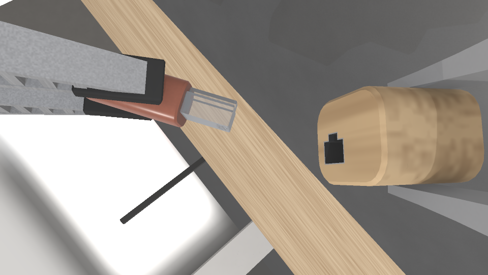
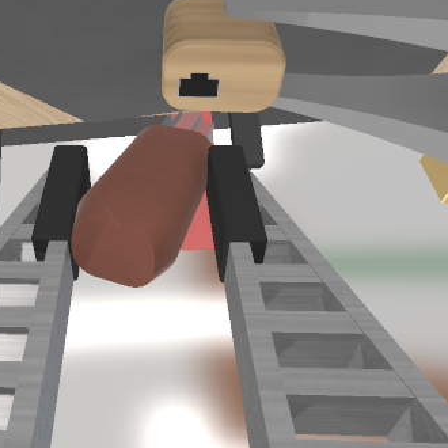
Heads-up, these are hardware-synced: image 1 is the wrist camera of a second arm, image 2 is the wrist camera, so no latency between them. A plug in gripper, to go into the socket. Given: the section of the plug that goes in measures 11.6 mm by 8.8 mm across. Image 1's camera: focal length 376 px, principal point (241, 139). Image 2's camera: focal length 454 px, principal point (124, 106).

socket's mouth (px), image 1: (333, 151)
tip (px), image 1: (232, 119)
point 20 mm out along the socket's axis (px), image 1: (273, 152)
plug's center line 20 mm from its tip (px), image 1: (170, 100)
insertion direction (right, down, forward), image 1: [0.97, 0.00, 0.25]
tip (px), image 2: (190, 129)
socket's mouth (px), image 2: (198, 87)
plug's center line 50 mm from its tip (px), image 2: (116, 246)
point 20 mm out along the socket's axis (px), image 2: (201, 130)
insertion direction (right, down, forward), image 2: [0.09, -0.63, 0.77]
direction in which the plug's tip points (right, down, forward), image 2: [0.36, -0.32, 0.88]
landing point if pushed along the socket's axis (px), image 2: (188, 59)
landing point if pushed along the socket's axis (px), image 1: (326, 120)

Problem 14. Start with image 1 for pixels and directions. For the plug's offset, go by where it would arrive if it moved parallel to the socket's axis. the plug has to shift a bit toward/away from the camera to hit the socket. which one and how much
toward, 4.9 mm

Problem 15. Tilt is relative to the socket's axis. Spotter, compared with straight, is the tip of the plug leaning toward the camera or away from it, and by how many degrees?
Toward the camera, 18°

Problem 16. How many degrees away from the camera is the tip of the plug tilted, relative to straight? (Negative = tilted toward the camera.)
-18°

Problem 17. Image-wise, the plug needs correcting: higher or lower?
Lower

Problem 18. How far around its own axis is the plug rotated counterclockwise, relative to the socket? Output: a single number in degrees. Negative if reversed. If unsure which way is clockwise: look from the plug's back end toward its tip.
0

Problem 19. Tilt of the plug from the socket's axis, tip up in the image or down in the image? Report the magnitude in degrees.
down, 17 deg

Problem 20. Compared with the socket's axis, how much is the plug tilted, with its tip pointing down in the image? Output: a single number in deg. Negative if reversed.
+17

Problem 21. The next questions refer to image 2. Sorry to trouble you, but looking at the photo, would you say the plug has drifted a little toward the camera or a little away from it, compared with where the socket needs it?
toward

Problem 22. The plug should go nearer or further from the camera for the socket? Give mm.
Further, 10.8 mm.
